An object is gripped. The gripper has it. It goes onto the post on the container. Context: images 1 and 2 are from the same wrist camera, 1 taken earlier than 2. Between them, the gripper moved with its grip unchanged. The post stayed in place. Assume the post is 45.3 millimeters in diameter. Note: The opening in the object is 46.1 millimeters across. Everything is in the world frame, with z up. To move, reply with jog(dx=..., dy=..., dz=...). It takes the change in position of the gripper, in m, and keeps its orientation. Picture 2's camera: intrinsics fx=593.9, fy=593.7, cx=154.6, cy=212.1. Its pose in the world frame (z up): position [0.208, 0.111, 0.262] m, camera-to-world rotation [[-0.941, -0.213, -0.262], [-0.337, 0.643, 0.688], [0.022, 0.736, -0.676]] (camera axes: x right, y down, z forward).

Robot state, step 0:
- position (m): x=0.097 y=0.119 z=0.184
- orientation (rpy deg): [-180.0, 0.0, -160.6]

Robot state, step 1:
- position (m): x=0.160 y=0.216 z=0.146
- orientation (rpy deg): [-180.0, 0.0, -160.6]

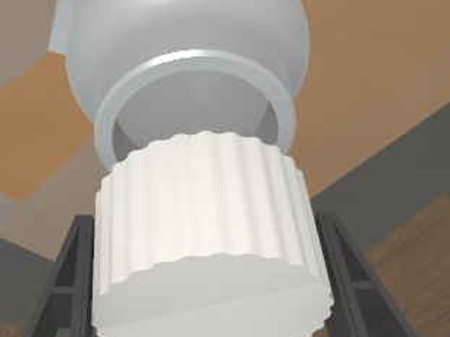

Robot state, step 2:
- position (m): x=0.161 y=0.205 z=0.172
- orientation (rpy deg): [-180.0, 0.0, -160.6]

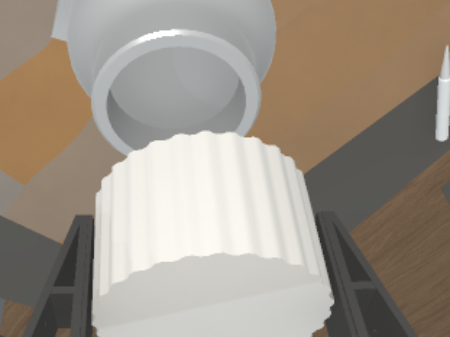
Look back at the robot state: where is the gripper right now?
x=0.161 y=0.205 z=0.172
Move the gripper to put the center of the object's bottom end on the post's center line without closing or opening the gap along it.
jog(dx=0.007, dy=-0.005, dz=0.000)
